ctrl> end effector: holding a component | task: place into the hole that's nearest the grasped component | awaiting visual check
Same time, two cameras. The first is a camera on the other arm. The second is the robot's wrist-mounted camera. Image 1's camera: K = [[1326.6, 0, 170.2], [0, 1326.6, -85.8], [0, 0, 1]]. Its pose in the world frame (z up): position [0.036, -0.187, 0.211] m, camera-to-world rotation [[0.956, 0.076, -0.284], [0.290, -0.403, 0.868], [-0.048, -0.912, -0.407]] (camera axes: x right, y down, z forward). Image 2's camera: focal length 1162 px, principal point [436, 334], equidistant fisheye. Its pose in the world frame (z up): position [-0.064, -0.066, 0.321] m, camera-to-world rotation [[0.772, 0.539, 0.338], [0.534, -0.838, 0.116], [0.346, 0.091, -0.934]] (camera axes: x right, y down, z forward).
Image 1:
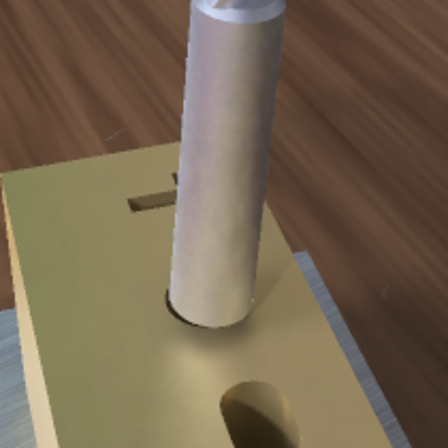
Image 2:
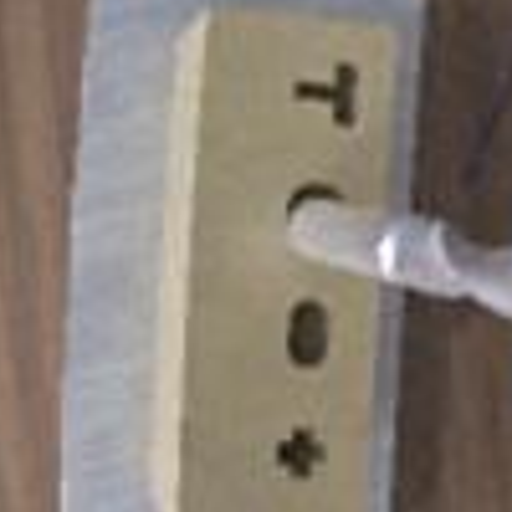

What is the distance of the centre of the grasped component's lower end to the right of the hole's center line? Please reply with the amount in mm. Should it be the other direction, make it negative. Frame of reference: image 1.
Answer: 0

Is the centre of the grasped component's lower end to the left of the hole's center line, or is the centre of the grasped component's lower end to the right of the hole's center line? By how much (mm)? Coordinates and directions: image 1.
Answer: 0 mm

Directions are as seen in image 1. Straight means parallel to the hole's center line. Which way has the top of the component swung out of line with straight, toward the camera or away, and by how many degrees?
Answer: Toward the camera, 2°

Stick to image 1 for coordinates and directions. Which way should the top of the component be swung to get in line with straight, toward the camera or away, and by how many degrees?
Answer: Away from the camera, 2°

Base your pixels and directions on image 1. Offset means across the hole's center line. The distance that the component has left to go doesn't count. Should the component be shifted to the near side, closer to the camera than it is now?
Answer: No

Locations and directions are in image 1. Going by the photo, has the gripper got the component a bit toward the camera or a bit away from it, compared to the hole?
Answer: A bit toward the camera, 3 mm.

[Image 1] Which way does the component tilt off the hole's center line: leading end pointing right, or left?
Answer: left

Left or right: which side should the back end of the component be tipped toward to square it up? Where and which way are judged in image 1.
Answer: Left

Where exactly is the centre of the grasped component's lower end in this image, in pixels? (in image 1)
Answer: [210, 303]

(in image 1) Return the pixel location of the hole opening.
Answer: [209, 296]

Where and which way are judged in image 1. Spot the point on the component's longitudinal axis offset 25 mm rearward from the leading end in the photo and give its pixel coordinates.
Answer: [222, 172]

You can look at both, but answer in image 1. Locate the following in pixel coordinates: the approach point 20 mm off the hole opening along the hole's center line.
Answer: [204, 191]

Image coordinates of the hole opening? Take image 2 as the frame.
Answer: [316, 212]

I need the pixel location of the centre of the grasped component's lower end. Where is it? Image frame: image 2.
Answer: [314, 227]

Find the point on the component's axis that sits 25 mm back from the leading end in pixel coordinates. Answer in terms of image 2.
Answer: [355, 237]

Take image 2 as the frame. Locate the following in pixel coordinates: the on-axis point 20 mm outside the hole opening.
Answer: [340, 212]

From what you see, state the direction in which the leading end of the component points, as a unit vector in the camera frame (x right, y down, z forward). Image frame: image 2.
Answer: [-0.43, -0.16, 0.89]

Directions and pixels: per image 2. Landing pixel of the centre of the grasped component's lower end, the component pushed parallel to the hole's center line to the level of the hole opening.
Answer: [312, 227]

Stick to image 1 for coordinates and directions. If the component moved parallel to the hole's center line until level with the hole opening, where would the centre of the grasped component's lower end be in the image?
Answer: [210, 311]

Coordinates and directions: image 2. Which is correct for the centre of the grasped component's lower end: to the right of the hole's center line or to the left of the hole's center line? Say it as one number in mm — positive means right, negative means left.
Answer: -1

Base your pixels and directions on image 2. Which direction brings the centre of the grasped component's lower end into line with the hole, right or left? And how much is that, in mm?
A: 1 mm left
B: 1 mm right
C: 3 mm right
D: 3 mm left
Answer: B

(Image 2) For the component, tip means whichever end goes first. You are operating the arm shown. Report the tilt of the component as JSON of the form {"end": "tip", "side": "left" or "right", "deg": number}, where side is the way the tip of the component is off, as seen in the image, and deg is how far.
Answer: {"end": "tip", "side": "left", "deg": 5}

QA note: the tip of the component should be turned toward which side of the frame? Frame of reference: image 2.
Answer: Right
